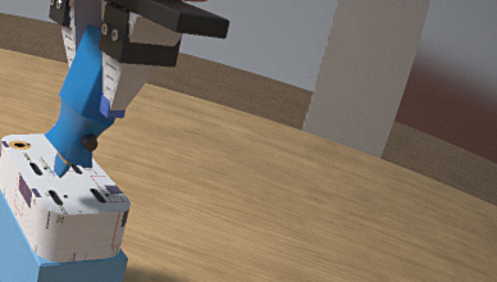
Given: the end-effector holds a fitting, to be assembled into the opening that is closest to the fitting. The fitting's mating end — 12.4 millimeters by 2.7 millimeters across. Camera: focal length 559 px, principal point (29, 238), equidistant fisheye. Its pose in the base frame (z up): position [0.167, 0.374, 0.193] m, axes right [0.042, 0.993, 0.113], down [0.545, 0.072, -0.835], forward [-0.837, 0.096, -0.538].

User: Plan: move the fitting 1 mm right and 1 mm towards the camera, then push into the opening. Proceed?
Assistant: Not yet. That move goes the wrong way. Swing the fitting's rear end 14° left and 7° towards the camera, pivoting on its leading end. Move the fitting 1 mm right and 1 mm away from the camera. Then guide it straight in.
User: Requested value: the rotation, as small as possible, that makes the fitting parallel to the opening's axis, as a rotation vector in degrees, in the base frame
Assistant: [15, 5, 0]
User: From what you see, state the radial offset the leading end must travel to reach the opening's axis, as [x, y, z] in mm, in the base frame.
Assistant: [-0.7, 0.8, 0.0]
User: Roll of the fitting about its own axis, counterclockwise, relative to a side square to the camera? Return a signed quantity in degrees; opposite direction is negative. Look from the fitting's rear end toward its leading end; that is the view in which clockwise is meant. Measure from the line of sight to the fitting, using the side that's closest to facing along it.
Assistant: 29
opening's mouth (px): (55, 197)
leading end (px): (57, 174)
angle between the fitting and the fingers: 15°
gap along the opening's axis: 11 mm
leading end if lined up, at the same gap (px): (59, 173)
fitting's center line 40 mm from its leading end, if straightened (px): (71, 81)
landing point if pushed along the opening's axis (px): (53, 198)
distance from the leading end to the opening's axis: 1 mm
